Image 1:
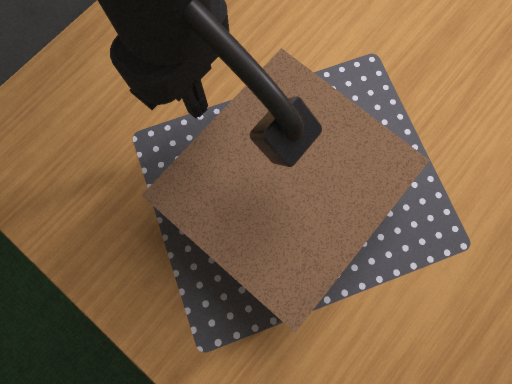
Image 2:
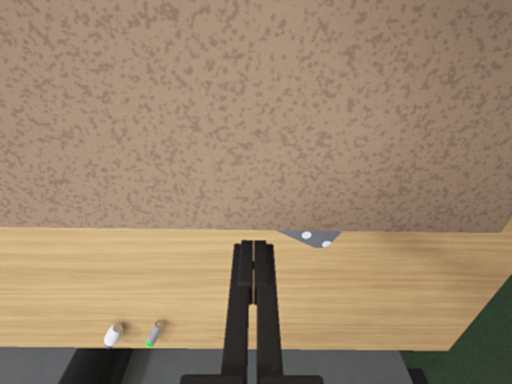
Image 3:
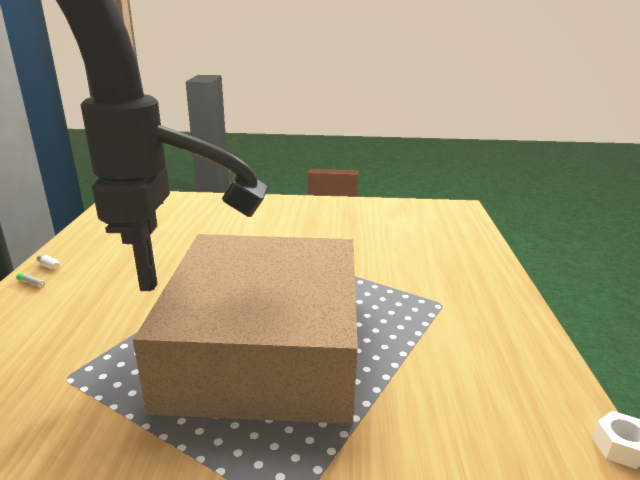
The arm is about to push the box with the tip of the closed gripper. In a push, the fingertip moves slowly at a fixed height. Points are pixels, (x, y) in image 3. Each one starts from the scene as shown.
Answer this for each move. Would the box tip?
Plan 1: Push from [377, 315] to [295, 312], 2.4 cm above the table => No
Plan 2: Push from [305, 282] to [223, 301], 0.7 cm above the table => No
